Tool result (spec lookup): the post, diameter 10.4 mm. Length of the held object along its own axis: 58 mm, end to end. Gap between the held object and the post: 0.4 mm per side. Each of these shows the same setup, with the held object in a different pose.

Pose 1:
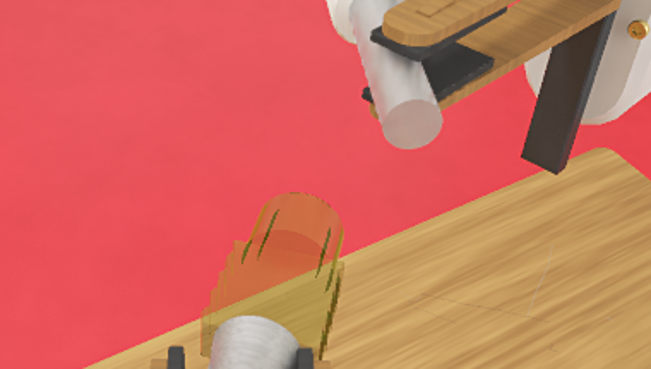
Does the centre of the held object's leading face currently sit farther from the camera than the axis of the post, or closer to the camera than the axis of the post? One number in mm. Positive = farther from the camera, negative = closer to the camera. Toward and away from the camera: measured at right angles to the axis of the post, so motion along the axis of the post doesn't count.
+15.3

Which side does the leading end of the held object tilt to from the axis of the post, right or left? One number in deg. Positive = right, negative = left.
+15

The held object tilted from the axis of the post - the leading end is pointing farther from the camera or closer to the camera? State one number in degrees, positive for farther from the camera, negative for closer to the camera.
+10

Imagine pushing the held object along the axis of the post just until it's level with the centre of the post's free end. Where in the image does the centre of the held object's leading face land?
(299, 219)

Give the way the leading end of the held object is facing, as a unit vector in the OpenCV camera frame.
[0.28, -0.52, 0.81]

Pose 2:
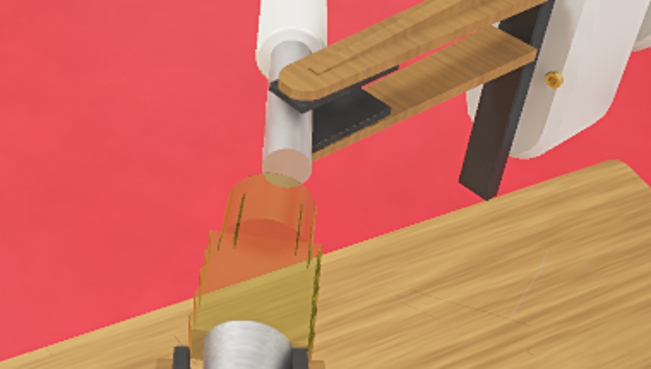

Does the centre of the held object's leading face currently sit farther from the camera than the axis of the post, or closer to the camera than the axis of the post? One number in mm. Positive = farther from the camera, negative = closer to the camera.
-9.1

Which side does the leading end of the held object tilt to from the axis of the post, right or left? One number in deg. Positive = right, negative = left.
+4

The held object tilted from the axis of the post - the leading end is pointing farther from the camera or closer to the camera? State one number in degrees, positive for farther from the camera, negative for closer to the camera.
0

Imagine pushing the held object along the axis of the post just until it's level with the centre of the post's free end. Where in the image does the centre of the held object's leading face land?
(276, 132)

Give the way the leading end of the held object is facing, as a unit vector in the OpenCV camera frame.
[0.16, -0.64, 0.75]

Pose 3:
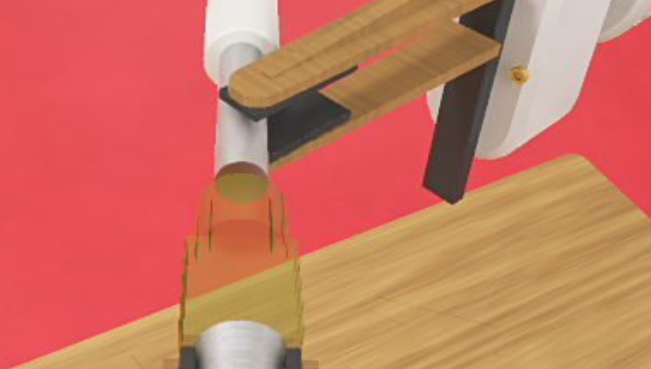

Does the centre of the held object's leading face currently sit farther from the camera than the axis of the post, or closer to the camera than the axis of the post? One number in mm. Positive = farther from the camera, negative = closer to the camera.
0.0

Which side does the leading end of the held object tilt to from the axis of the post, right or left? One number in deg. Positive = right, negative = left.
0

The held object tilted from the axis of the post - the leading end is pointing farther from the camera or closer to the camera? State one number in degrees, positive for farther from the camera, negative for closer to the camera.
0

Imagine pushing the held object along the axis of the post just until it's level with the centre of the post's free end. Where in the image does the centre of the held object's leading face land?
(241, 182)

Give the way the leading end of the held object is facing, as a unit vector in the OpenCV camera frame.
[0.03, -0.64, 0.77]

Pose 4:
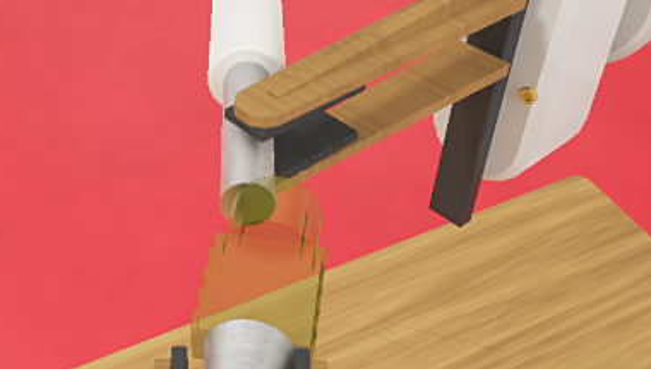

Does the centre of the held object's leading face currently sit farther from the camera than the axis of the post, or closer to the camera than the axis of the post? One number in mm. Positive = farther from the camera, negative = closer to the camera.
+0.4

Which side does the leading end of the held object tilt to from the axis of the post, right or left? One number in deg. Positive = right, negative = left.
+9

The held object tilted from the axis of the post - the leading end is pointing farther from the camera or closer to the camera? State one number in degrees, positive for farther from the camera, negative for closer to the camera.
0

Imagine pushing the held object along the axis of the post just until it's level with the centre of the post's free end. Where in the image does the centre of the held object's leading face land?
(277, 205)

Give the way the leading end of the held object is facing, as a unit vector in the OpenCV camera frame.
[0.18, -0.62, 0.77]

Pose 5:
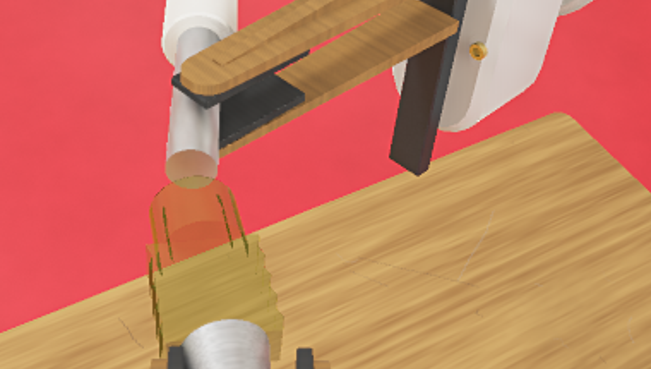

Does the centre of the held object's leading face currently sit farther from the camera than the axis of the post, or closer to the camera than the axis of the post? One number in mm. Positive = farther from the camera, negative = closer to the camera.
-2.1

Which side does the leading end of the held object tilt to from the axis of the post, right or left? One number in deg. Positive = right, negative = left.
-10

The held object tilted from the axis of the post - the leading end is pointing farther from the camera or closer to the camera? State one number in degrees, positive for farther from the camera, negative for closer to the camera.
+5

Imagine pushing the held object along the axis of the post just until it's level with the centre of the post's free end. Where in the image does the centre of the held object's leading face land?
(195, 161)

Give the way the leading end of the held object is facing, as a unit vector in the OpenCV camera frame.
[-0.16, -0.62, 0.77]

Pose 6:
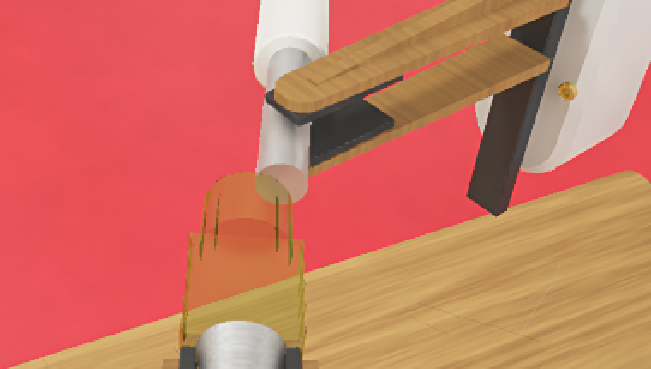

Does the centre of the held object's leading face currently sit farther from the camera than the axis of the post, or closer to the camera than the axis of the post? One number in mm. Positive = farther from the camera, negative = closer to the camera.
-4.3

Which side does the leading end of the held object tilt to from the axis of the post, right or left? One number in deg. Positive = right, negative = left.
-3

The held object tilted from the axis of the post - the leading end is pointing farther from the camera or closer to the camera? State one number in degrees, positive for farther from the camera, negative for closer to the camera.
0

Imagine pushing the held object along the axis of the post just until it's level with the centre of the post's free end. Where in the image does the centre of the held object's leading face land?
(252, 164)

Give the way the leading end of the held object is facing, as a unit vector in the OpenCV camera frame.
[0.06, -0.65, 0.76]

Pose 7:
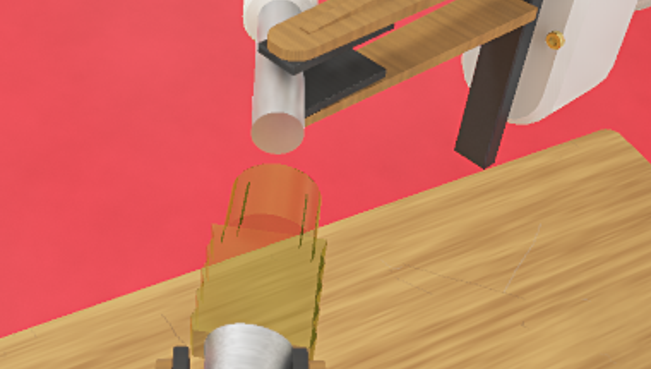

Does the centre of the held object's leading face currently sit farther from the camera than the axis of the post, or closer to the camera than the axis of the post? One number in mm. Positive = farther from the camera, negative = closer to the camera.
+0.3

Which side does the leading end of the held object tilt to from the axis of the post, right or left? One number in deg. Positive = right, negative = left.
+6

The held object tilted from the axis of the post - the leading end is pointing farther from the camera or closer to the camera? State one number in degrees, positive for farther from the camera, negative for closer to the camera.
-4

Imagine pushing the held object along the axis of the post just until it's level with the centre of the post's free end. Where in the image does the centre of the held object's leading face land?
(277, 134)

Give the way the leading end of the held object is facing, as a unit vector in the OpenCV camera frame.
[0.17, -0.70, 0.70]

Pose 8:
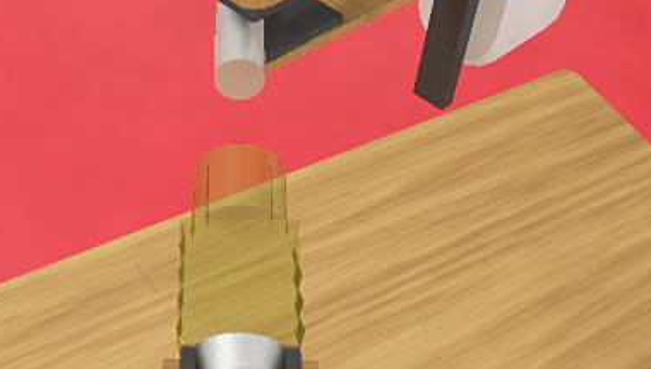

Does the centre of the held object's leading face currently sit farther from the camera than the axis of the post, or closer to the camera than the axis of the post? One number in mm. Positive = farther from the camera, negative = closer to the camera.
-3.9

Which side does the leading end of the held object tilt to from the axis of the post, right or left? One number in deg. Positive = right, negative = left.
0

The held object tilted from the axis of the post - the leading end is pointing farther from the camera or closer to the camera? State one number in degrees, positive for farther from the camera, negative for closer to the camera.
-12

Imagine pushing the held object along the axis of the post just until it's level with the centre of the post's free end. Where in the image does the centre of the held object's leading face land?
(239, 64)

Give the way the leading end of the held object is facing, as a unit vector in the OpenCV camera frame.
[0.02, -0.83, 0.56]
